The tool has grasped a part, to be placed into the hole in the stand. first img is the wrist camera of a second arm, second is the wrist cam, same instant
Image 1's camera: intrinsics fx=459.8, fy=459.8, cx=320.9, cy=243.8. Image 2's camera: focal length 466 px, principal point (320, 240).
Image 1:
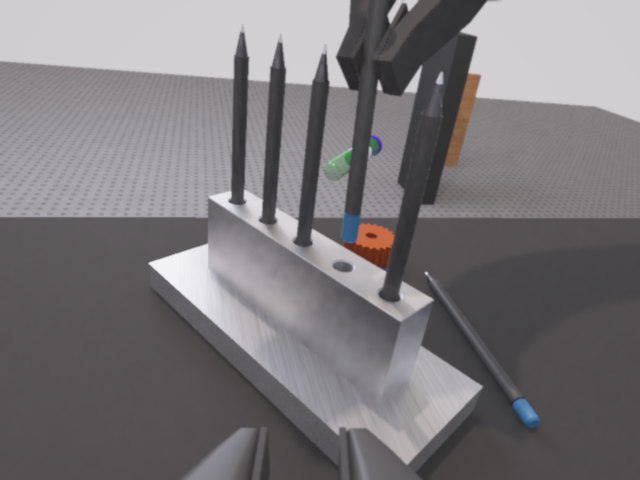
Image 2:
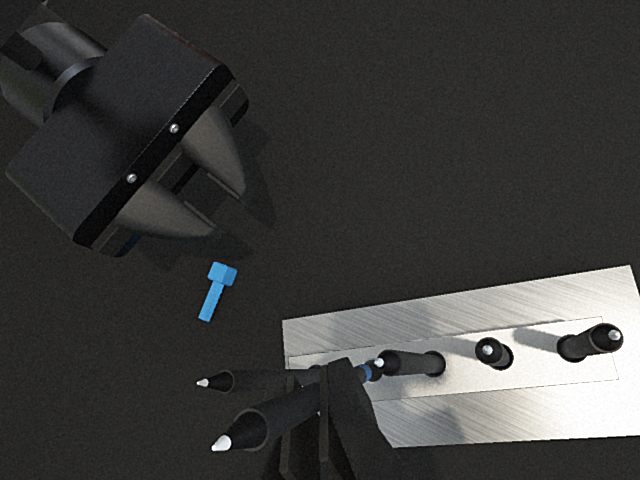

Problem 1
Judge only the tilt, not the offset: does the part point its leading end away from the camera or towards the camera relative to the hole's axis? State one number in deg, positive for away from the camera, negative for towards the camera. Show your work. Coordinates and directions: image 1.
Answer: Leading end at (348, 240)
50 mm back along its center line: (363, 125)
If it were straight, that would be at (367, 129)
The difference has a component of 4.4 px away from the camera
At about 0.66 px/mm, that's 4.4 / 0.66 = 6.7 mm
Its rear end leans asin(6.7 / 50) = 8° that way, so its leading end points towards the camera
Answer: -8
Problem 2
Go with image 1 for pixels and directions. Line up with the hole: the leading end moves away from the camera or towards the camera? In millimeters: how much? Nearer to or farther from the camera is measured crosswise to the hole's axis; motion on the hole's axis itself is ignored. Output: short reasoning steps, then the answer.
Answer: Image 1: leading end at (348, 240), hole at (343, 265)
Image 2: leading end at (363, 372), hole at (372, 370)
Let g be the gap along the axis, d the offset away from image 1's camera, and s the offset to the right in image 1
s ≈ 0.6 mm
In image 1 it looks 11.4 mm out along the axis: 0.85 g + 0.53 d = 11.4
In image 2 it looks 3.7 mm out along the axis: 0.28 g - 0.64 d + 0.72 s = 3.7
Solving: g = 13.0 mm, d = 0.6 mm
Answer: 0.6 mm towards
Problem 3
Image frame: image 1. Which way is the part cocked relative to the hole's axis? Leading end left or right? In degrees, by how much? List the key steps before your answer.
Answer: Leading end at (348, 240)
50 mm back along its center line: (363, 125)
If it were straight, that would be at (367, 129)
The difference has a component of 4.9 px left
At about 2.52 px/mm, that's 4.9 / 2.52 = 1.9 mm
Its rear end leans asin(1.9 / 50) = 2° that way, so its leading end points right
Answer: 2° right
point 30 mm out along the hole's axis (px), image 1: (353, 206)
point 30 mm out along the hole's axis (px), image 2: (350, 371)
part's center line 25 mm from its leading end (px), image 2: (351, 378)
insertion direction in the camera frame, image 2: [0.38, 0.24, 0.89]
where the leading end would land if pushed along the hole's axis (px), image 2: (371, 372)
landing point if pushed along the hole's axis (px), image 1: (344, 265)
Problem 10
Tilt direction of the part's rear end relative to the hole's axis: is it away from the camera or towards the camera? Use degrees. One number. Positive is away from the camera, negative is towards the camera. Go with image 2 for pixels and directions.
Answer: -7
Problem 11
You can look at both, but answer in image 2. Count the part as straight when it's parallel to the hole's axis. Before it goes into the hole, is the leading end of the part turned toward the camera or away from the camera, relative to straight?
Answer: away
